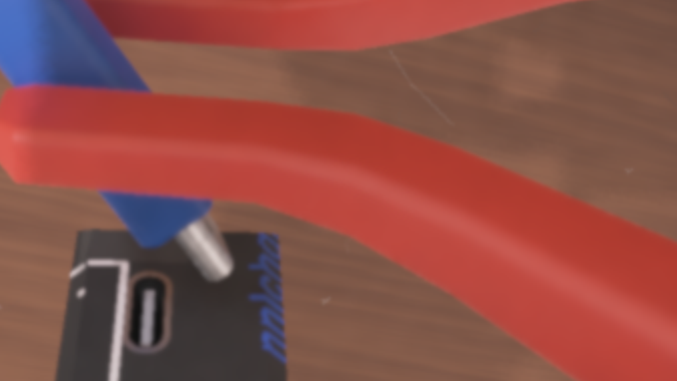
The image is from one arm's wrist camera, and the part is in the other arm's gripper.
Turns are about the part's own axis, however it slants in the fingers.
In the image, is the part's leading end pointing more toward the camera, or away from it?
Away

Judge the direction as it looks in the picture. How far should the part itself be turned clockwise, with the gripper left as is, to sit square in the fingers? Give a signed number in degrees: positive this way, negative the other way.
20

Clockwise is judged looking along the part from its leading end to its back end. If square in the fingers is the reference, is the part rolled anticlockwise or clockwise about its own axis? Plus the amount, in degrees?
Clockwise, 20°
